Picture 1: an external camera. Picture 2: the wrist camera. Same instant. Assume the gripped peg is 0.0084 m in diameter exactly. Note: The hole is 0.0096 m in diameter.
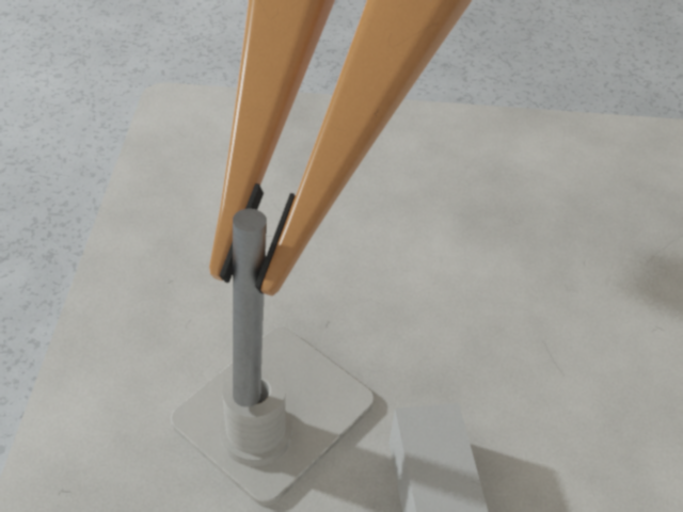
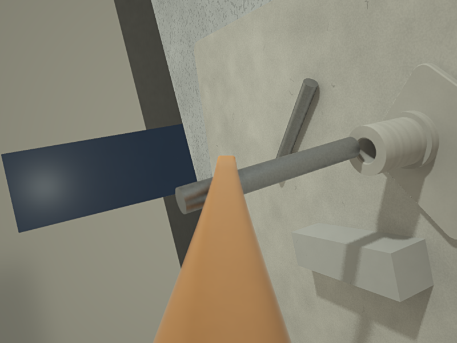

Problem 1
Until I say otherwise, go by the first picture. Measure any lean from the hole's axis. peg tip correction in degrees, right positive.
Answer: 3
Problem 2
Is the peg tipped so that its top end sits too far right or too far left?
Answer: right
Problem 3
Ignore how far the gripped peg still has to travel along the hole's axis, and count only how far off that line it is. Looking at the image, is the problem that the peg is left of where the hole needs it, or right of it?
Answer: It's left of it.
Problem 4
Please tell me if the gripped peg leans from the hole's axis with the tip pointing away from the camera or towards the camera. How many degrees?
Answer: Towards, 2°
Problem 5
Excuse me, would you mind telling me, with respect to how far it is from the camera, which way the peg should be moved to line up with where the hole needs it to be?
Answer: Farther from the camera
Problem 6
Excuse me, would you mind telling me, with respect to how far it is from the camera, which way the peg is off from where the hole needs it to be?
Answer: Too near the camera
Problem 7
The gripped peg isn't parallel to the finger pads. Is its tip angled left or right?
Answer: Left
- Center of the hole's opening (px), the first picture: (254, 390)
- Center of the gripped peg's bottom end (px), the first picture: (246, 395)
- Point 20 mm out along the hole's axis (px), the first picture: (252, 350)
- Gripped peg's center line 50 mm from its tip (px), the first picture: (248, 280)
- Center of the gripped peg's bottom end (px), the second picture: (351, 147)
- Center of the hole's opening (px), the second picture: (365, 151)
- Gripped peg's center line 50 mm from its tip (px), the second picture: (241, 181)
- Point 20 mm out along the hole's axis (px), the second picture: (323, 161)
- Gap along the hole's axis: 2.8 mm
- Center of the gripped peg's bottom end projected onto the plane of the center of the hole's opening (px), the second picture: (356, 146)
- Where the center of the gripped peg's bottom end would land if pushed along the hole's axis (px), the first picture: (246, 400)
